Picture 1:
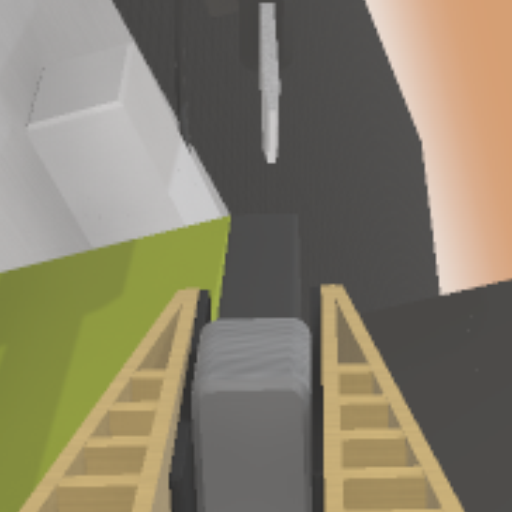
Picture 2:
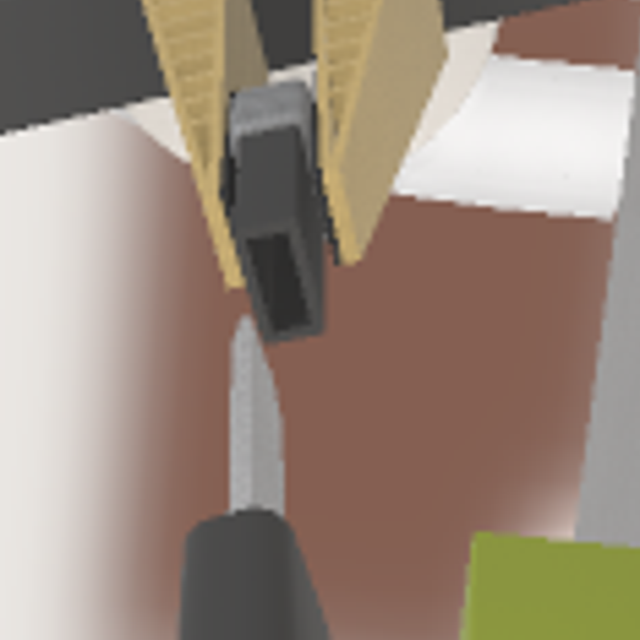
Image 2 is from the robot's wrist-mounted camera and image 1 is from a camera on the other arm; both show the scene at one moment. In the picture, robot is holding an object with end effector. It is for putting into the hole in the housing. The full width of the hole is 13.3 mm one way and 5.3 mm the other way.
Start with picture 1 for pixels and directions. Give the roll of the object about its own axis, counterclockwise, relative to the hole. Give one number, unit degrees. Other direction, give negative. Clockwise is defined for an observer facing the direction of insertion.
+3.3
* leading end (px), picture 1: (272, 137)
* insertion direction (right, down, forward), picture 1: [0.01, 0.26, -0.96]
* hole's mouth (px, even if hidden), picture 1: (266, 274)
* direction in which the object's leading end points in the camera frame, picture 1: [0.05, 0.31, -0.95]
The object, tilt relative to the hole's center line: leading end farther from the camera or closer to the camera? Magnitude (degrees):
farther, 2.9°
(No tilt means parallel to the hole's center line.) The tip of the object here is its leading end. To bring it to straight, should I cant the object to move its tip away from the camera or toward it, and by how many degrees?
Tip toward the camera, 2.9°
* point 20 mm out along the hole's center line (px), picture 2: (276, 362)
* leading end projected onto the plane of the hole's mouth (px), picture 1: (266, 221)
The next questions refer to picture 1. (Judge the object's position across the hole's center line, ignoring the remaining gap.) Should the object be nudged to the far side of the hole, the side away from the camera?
Yes
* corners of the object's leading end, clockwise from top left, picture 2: (240, 318), (250, 315), (273, 381), (263, 384)
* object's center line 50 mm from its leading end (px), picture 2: (258, 601)
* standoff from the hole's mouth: 30 mm
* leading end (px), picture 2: (257, 350)
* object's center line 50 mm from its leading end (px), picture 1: (266, 24)
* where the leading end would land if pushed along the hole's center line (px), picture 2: (263, 232)
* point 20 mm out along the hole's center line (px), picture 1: (270, 210)
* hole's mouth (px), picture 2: (279, 283)
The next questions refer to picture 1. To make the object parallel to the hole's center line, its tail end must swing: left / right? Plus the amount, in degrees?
right, 2.8°
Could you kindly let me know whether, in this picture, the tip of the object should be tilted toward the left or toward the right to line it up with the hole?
The tip should be tilted toward the left.
